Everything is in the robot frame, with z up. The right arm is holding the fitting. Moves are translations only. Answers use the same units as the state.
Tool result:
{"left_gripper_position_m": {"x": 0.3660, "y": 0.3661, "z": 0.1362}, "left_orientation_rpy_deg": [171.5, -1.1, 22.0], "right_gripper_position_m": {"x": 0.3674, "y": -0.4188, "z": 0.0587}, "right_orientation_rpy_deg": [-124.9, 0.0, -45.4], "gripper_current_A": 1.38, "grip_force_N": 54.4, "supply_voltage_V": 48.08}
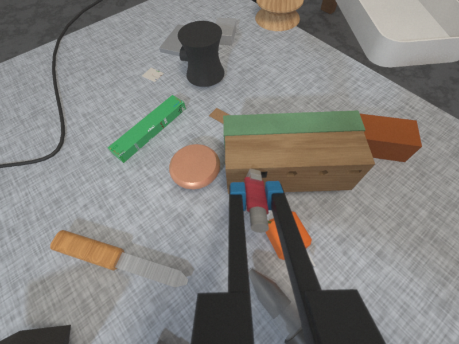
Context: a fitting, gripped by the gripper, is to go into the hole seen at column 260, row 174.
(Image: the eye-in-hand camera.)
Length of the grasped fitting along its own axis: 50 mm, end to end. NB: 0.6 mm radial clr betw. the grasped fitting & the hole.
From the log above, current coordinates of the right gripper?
{"x": 0.3674, "y": -0.4188, "z": 0.0587}

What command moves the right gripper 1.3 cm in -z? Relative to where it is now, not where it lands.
{"x": 0.0000, "y": 0.0000, "z": -0.0130}
